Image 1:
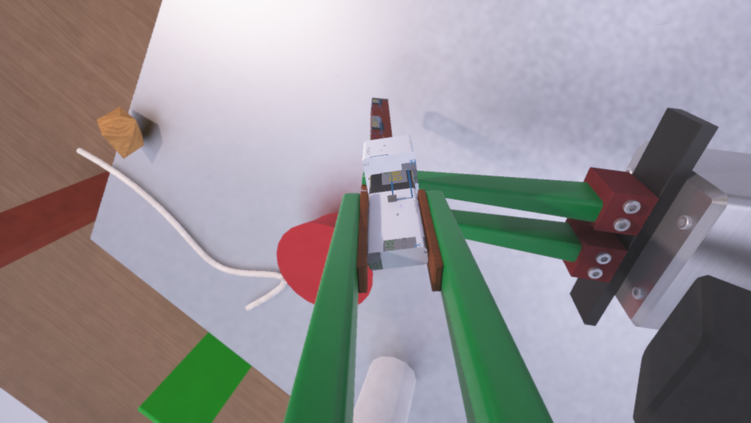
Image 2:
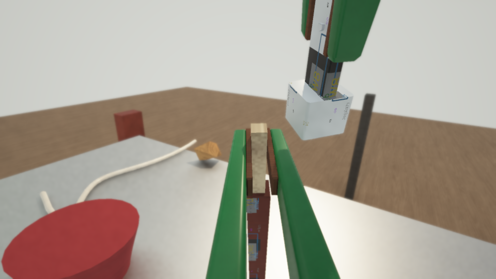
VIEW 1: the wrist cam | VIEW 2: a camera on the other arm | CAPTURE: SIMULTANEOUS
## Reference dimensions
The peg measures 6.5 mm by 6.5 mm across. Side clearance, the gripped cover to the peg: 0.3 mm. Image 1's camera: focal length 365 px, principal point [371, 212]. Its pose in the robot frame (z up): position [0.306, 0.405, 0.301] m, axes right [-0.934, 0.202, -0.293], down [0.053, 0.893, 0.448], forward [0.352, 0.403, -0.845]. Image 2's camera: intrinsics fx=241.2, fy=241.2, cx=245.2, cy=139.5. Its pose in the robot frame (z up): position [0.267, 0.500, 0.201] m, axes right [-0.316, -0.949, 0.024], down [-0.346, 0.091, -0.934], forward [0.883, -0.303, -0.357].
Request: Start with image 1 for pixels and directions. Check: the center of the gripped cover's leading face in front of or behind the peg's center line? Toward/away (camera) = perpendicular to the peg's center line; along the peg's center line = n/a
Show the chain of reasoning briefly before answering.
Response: Image 1: leading end at [390, 159], peg at [383, 206]
Image 2: leading end at [313, 124], peg at [258, 127]
Let g be the gap along the axis, d the offset away from image 1's camera, and s the offset to the right in image 1
s ≈ 3.9 mm
In image 1 it looks -17.8 mm out along the axis: 0.52 g + 0.85 d - 0.02 s = -17.8
In image 2 it looks 1.5 mm out along the axis: 0.82 g - 0.13 d - 0.56 s = 1.5
Solving: g = 1.1 mm, d = -21.5 mm
So: In front
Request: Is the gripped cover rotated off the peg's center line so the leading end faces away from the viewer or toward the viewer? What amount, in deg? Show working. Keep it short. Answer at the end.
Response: If it were straight, the gripped cover would be seen about 24° from end-on
It's seen about 24° from end-on
Its back end leans 24 - 24 = 0°
So: 0°
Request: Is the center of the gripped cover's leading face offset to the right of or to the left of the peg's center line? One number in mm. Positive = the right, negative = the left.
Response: 3.9
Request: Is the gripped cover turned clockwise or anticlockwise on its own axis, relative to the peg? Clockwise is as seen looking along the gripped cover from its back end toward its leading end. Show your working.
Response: Across its leading end, its midline runs from [367, 162] to [413, 156]
Matched to the peg, that would run from [367, 157] to [413, 161]
So it's rolled about 14° anticlockwise
So: Anticlockwise
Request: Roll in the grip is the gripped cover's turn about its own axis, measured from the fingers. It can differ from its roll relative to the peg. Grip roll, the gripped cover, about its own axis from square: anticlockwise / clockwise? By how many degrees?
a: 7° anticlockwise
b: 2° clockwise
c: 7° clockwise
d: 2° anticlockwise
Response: a
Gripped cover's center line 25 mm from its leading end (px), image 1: [392, 191]
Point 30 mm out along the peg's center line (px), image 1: [385, 252]
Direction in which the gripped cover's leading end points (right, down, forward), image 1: [0.01, -0.54, 0.84]
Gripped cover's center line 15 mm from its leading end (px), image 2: [319, 90]
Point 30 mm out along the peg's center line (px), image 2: [260, 53]
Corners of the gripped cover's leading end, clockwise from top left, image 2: [284, 116], [322, 110], [344, 133], [302, 141]
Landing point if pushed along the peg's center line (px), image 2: [312, 127]
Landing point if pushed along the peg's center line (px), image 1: [390, 158]
